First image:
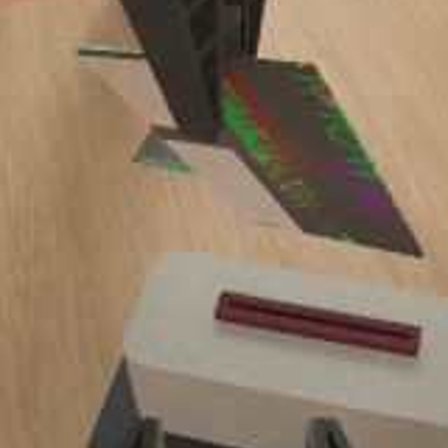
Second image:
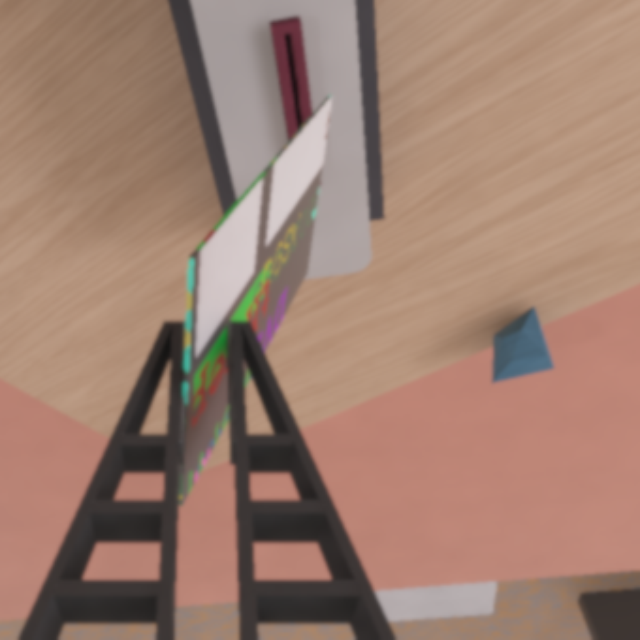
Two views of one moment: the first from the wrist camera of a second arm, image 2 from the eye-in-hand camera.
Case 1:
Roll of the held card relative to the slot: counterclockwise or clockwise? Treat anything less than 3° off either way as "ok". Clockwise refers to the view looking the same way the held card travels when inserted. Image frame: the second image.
clockwise
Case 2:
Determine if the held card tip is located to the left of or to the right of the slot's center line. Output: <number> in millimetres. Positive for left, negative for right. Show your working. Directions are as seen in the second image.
Tip at (317, 189), slot at (298, 113)
Gap along the axis ≈ 35.4 mm
Pushed straight in, it lands at (303, 117)
Its miss has a component of 4.3 px right
Scale that way ≈ 3.23 px/mm
Offset = 4.3 / 3.23 = 1.3 mm
=> -1.3
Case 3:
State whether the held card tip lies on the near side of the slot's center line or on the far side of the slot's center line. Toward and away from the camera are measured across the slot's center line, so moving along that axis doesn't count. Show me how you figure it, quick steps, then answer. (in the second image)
The second image: tip at (317, 189), slot at (298, 113)
The first image: tip at (330, 237), slot at (318, 319)
Let g be the gap along the axis, d the offset away from the second image's camera, and s the offset to the right in the second image
s ≈ 1.3 mm
In the second image it looks 21.2 mm out along the axis: 0.56 g + 0.83 d = 21.2
In the first image it looks 1.6 mm across the axis (right is positive): 1.0 d + 0.09 s = 1.6
Solving: g = 35.7 mm, d = 1.5 mm
=> far side
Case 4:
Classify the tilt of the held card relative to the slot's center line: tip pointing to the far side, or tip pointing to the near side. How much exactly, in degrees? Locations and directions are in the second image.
far side, 20°
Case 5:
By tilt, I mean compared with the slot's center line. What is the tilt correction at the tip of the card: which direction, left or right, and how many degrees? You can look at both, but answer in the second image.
Left, 19°
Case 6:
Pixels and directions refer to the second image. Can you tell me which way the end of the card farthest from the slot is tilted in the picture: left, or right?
Left
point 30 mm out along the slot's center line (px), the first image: (323, 253)
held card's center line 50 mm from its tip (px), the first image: (257, 146)
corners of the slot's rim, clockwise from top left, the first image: (230, 300), (408, 333), (407, 338), (229, 305)
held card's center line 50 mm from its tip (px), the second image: (256, 283)
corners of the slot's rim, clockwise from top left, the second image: (284, 37), (290, 35), (310, 179), (304, 180)
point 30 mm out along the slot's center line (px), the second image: (309, 173)
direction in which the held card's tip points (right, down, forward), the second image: [0.40, -0.40, 0.83]
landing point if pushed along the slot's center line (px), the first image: (323, 316)
